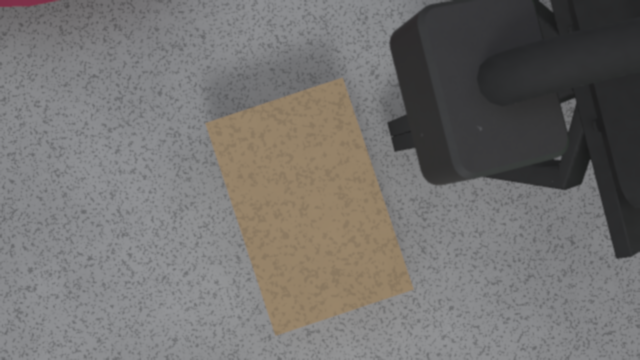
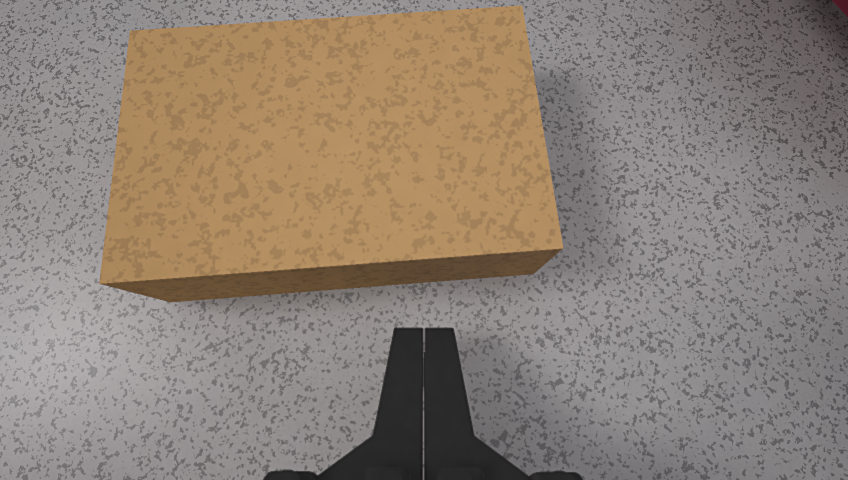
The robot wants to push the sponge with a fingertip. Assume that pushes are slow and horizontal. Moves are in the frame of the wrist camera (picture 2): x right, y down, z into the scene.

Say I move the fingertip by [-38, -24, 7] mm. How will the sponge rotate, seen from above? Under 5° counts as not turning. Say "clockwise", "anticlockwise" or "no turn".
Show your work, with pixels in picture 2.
The push goes from [423, 350] to [270, 246].
In picture 2, it goes mostly left.
The center of mass is at [341, 158]. Projected to the push's height, it's at [343, 165].
The push's line passes below the center of mass.
Pushing left, below the center of mass, turns it clockwise.
Answer: clockwise

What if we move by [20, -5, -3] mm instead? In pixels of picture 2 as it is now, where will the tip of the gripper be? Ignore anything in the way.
[513, 330]

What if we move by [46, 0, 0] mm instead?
[625, 350]
